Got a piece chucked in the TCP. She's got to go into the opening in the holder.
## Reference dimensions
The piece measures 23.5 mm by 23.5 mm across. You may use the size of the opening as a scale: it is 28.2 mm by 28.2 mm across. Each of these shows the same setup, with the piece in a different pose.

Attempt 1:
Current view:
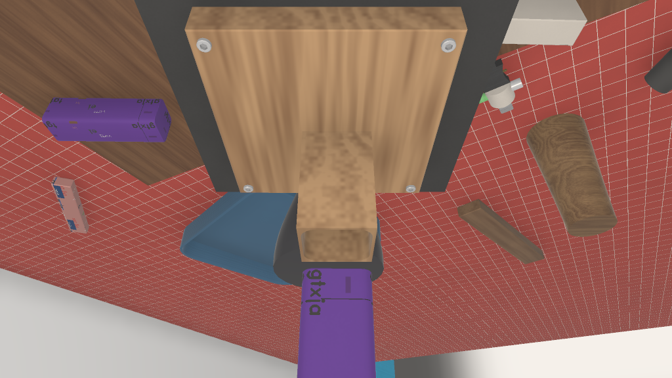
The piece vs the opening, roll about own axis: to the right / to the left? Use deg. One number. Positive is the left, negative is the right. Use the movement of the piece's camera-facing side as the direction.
0
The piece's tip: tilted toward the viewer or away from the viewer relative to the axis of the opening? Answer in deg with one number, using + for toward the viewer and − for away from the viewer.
1
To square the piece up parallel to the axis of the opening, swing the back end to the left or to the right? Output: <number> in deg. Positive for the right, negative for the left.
0
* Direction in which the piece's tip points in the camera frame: [0.01, -0.83, 0.55]

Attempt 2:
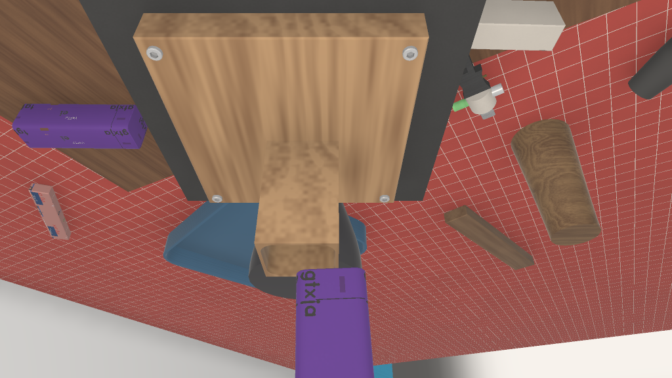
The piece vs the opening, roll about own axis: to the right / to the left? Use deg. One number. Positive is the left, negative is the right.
0
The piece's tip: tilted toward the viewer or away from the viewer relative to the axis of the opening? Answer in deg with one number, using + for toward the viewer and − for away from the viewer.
1
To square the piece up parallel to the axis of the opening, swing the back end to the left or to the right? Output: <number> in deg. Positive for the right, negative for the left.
-2
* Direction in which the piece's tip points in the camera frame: [-0.04, -0.83, 0.55]

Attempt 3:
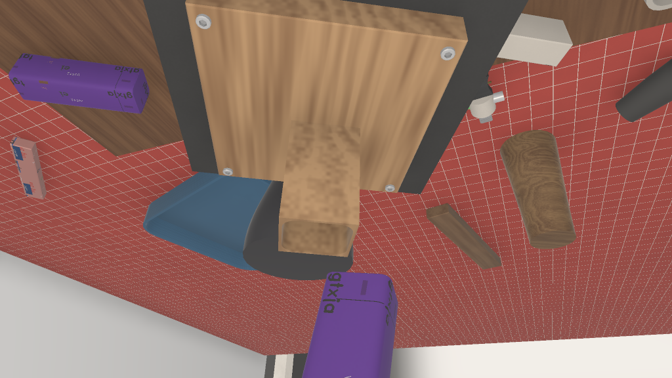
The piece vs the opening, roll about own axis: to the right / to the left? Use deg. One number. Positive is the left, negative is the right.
22
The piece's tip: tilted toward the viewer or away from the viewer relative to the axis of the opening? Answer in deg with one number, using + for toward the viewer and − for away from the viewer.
-8
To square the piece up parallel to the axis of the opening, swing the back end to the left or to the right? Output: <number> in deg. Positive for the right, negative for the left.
9
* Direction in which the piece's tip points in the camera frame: [0.20, -0.74, 0.65]

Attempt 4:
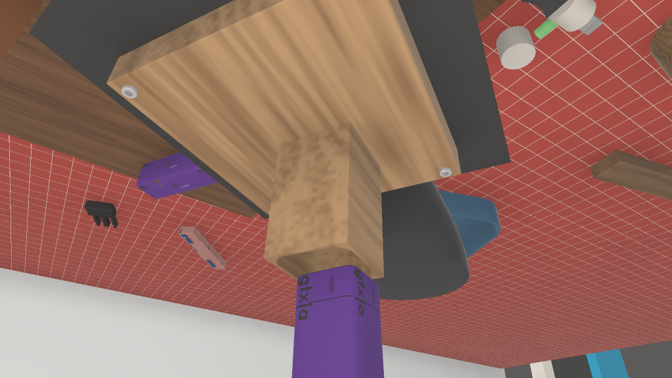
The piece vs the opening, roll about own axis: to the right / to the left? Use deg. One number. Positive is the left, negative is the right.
2
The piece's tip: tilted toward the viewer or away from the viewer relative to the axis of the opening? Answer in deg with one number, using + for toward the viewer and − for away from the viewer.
-1
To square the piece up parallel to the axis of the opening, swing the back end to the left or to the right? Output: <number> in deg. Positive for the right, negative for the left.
-2
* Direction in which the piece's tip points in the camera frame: [0.00, -0.82, 0.57]

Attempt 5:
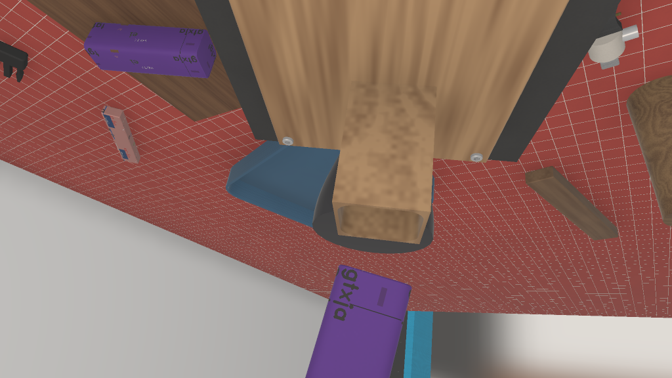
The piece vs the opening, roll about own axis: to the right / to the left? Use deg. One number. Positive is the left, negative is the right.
-3
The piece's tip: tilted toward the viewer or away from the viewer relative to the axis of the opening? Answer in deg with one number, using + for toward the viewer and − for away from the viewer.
9
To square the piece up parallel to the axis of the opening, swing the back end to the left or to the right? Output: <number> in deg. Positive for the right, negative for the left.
9
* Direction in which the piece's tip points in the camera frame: [0.29, -0.92, 0.26]

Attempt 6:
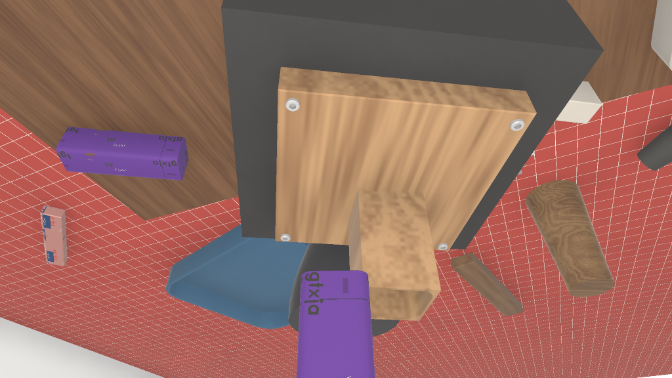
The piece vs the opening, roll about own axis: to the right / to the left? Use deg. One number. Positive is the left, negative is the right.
7
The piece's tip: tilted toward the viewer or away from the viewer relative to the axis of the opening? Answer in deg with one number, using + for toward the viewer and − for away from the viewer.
0
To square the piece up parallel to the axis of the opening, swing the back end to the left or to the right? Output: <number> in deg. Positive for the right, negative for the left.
0
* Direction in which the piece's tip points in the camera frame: [-0.01, -0.77, 0.64]

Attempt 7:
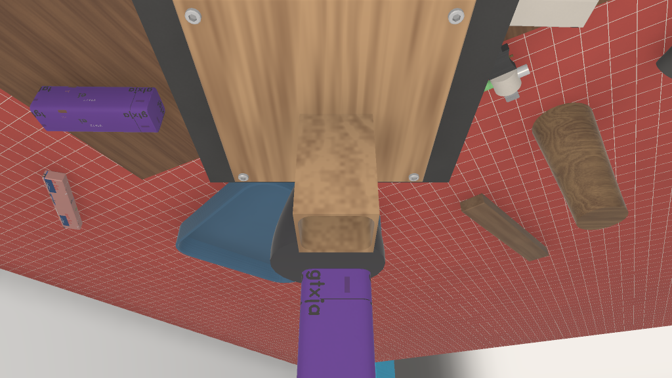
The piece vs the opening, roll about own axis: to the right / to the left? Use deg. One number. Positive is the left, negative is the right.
0
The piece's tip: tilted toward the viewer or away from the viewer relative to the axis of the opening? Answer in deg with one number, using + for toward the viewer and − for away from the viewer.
0
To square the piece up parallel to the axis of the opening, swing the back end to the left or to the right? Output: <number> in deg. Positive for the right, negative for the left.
0
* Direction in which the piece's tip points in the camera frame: [0.00, -0.82, 0.57]

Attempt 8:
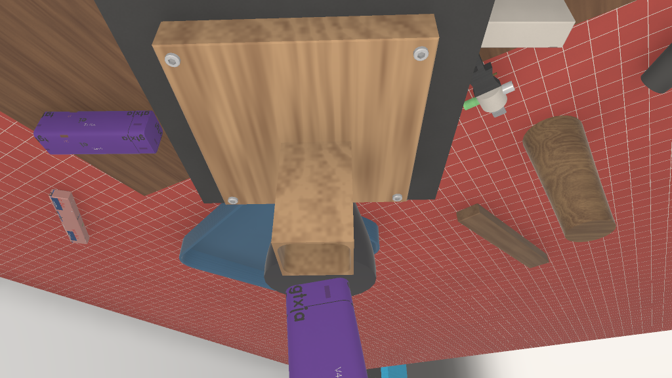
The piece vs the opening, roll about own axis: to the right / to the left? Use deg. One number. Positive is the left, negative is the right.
3
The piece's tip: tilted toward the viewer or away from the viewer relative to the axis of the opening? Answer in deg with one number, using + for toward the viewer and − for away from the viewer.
-19
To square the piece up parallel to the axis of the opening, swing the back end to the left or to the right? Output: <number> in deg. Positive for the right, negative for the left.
-7
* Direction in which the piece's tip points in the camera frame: [-0.13, -0.59, 0.80]
